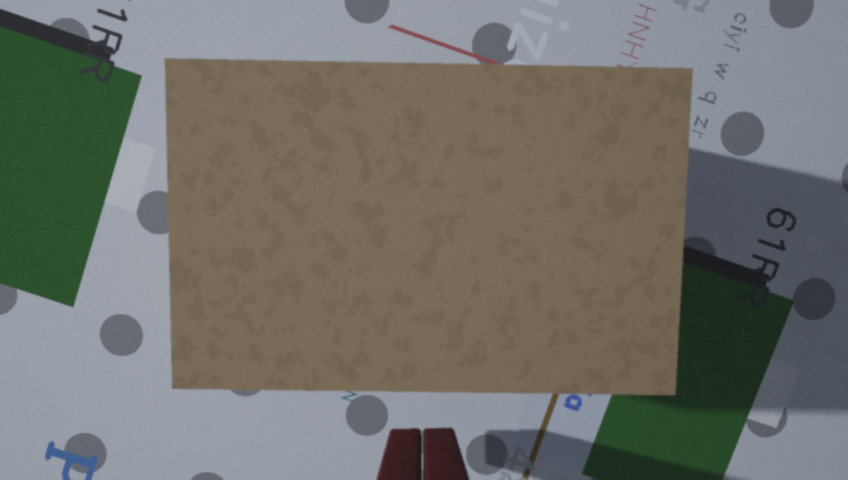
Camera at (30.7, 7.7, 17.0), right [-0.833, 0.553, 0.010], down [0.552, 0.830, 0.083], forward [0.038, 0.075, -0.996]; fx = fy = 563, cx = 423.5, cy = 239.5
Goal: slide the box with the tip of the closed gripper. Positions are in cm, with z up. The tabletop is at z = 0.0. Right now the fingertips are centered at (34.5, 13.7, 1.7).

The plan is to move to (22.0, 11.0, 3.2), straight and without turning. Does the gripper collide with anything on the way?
Yes.

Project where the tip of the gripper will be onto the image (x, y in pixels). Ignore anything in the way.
(790, 108)

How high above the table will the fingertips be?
3.2 cm

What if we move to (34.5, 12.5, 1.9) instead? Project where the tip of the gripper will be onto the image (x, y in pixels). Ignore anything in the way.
(397, 414)
